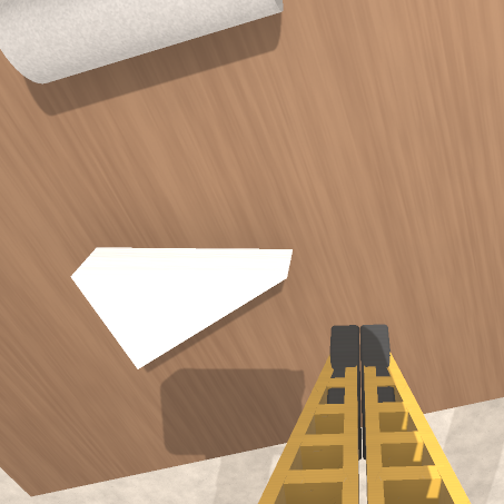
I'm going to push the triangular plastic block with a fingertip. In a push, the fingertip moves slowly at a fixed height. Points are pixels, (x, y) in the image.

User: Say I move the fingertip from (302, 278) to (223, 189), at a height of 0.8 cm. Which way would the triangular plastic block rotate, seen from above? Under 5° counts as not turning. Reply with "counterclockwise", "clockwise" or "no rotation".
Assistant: counterclockwise
